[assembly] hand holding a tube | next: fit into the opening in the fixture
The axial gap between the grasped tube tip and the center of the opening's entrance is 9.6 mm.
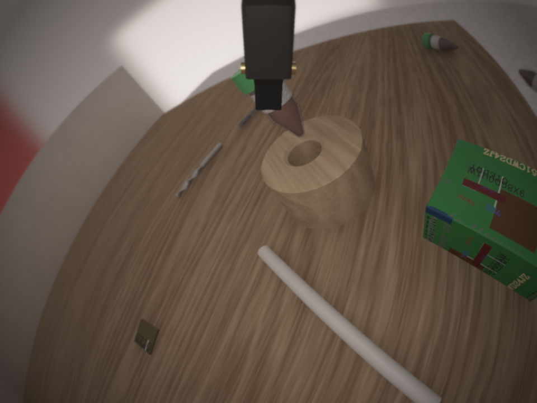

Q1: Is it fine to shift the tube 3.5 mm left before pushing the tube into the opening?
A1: No. Tilt the tube's top 6° right and 5° towards the camera, pivoting on its bottom. Then make that move, and guide it straight in.

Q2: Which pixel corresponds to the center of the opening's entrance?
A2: (303, 150)

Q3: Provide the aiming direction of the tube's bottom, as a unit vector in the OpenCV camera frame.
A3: [0.58, 0.58, 0.57]

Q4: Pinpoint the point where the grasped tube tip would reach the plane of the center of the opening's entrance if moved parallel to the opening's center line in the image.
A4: (308, 147)

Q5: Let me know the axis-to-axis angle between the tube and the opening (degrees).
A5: 7°
